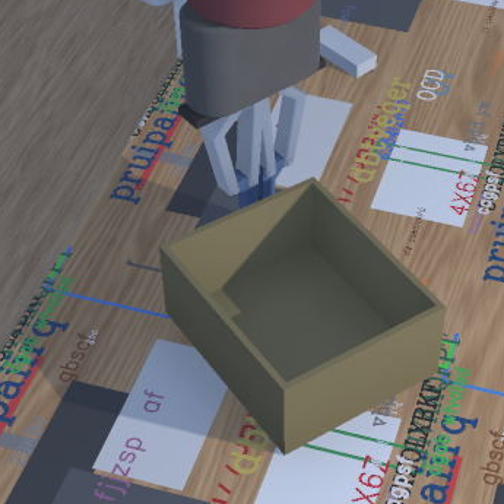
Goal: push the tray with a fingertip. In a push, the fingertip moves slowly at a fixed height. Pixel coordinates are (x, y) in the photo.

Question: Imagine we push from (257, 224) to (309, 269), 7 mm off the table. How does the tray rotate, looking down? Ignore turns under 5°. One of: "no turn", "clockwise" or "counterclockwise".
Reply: clockwise
